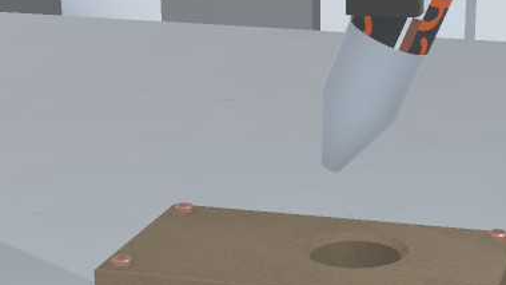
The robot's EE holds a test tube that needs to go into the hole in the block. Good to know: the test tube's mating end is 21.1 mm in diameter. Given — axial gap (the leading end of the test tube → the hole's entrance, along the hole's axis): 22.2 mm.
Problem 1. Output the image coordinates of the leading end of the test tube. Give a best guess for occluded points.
(330,166)

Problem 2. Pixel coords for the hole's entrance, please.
(355,249)

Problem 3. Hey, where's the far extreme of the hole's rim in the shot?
(355,234)

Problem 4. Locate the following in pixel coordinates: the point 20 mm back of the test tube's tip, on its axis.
(361,98)

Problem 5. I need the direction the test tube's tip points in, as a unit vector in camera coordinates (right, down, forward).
[-0.36, 0.81, 0.47]

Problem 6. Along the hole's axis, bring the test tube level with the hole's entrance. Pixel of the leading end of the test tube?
(330,246)

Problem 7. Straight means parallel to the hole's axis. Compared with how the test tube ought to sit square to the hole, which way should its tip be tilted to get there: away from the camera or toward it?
Toward it

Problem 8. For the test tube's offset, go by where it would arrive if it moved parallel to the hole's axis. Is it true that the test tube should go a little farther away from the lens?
No

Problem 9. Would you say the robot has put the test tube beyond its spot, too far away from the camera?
Yes

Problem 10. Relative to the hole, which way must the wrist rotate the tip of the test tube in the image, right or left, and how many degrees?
Right, 23 degrees
